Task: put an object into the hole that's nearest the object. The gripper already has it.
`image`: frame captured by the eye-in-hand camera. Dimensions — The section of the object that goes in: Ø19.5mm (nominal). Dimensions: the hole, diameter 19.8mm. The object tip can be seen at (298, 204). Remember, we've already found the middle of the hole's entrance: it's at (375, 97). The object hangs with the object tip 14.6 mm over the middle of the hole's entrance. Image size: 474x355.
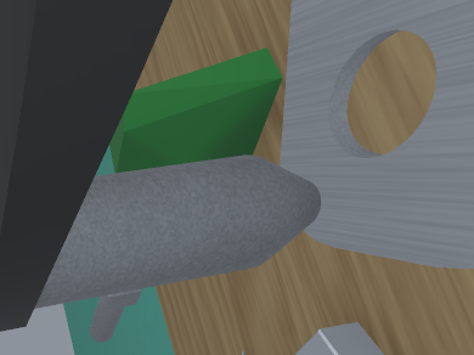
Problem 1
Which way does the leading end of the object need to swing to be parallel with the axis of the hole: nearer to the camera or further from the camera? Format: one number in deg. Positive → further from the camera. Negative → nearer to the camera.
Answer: -9
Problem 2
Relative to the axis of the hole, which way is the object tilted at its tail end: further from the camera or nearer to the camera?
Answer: nearer
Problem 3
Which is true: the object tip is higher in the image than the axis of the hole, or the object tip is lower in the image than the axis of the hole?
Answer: lower
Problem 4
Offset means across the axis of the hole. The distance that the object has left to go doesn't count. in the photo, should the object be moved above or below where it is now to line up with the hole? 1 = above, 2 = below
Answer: 1
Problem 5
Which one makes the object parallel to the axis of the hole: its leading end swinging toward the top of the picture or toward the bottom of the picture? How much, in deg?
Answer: up, 1 deg
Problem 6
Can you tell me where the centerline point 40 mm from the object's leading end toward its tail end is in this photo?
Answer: (91, 238)
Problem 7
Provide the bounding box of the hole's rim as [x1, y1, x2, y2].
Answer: [328, 30, 436, 157]
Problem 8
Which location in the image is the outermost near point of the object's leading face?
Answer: (321, 203)
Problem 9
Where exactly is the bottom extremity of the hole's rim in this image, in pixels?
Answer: (372, 157)
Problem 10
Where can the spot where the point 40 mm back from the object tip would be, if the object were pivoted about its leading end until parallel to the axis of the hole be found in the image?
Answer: (79, 243)
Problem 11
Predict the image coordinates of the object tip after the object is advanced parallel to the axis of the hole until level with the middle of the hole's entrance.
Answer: (377, 190)
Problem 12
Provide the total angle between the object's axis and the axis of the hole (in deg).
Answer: 9 deg
